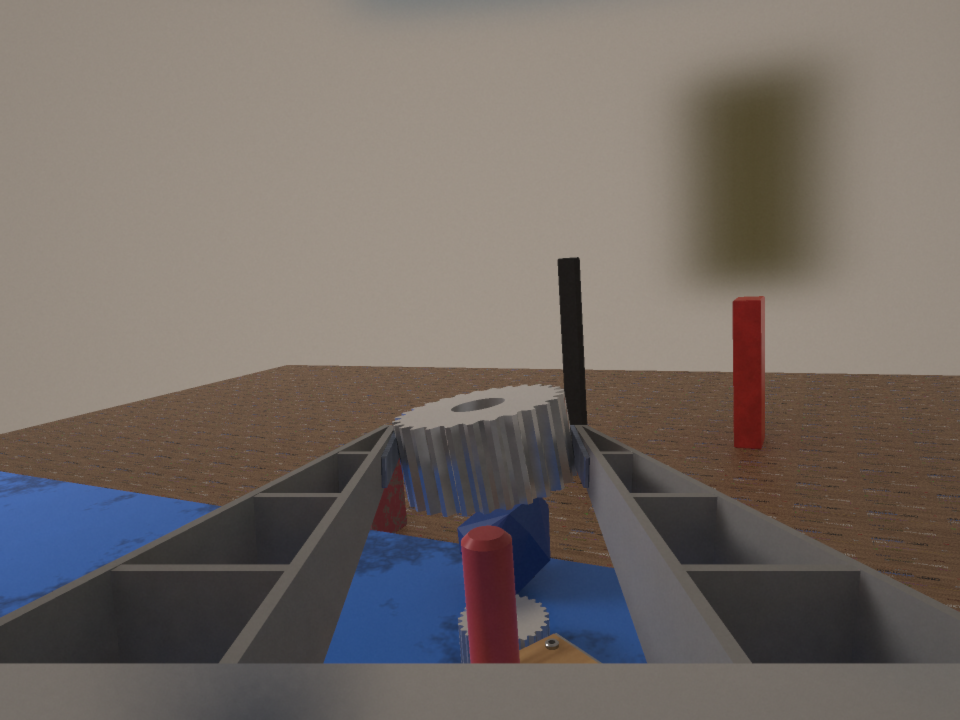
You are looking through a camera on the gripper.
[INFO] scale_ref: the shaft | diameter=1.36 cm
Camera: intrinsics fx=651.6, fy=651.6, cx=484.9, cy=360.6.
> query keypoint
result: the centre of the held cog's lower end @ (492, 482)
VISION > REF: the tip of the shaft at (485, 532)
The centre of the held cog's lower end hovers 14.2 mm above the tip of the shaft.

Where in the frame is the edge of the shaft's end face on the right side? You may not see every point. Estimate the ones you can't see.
(503, 531)
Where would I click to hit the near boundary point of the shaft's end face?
(486, 540)
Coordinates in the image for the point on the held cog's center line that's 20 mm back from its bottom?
(478, 408)
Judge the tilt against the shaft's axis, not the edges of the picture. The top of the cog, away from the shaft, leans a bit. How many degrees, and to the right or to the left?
6° to the left
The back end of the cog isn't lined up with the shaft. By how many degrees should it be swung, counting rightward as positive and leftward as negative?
+6°
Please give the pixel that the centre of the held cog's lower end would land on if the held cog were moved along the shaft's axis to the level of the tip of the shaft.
(496, 534)
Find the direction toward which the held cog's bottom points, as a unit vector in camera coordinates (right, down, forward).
[0.18, 0.98, 0.12]
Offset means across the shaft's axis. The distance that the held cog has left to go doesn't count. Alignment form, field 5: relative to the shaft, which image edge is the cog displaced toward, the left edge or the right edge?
Right edge
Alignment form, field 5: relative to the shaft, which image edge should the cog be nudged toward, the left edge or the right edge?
Left edge
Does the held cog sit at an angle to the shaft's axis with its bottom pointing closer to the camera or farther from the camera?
Closer
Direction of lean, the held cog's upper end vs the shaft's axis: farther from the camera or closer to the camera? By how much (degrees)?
Farther, 2°
